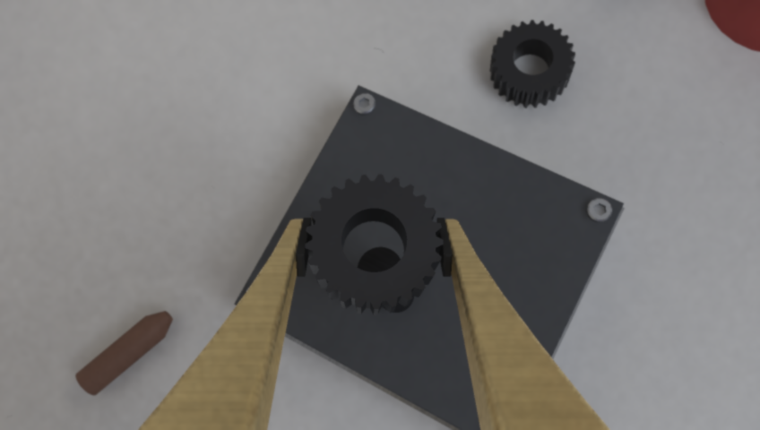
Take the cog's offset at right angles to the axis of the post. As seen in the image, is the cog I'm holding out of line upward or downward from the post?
upward

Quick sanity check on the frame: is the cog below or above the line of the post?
Above

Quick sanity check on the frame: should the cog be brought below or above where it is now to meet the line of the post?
Below

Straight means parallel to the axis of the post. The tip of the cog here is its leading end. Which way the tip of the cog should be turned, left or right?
It should be turned to the right.

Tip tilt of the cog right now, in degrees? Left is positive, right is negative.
+7.6°

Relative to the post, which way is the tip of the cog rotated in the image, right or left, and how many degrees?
Left, 7.6 degrees
